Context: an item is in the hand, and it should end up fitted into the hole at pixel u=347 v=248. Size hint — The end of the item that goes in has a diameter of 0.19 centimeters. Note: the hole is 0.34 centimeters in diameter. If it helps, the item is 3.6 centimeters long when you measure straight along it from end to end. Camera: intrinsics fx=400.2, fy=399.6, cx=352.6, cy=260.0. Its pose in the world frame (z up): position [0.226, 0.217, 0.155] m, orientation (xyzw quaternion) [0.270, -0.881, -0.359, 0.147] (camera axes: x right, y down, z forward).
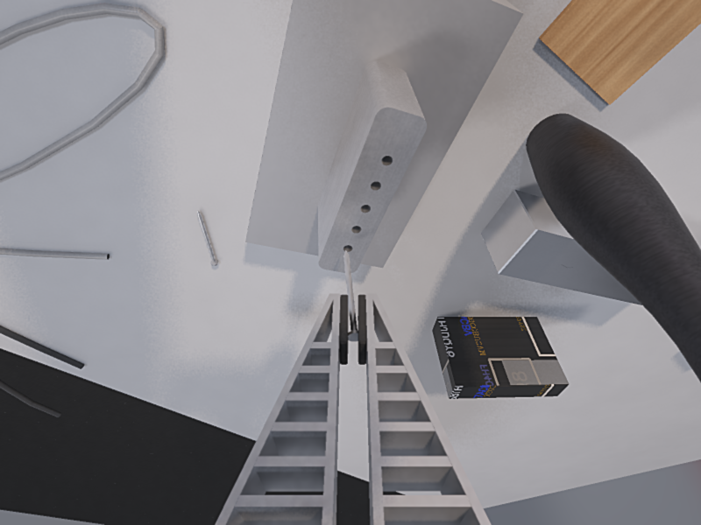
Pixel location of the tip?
(345, 250)

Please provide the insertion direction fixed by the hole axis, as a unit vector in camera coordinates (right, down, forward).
[-0.07, -0.71, 0.70]

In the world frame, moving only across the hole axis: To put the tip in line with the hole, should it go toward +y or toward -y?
+y

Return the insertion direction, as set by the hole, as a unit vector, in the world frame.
[0.00, 0.00, -1.00]

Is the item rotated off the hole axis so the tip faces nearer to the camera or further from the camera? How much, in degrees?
further, 1°

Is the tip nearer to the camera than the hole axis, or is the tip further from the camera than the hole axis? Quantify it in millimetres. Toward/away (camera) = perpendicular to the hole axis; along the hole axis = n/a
nearer, 4 mm

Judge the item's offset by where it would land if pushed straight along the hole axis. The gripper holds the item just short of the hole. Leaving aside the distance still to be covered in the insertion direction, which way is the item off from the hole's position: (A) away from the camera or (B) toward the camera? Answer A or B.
B

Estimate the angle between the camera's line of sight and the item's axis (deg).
43°

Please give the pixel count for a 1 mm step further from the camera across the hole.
2.0

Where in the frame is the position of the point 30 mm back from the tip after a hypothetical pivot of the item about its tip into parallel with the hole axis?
(351, 322)

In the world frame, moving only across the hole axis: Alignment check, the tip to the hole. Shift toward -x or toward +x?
-x

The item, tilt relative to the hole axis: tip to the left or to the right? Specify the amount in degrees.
left, 1°

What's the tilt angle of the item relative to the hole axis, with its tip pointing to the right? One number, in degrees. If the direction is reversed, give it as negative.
-1

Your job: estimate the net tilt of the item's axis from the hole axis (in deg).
2°
